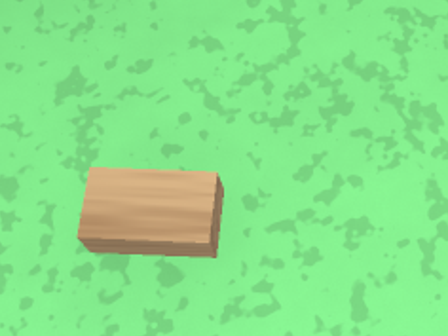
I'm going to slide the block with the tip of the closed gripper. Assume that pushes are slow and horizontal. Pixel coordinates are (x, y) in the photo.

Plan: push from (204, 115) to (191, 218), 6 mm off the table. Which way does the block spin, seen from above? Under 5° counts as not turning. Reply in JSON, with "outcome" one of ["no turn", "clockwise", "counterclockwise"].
{"outcome": "clockwise"}
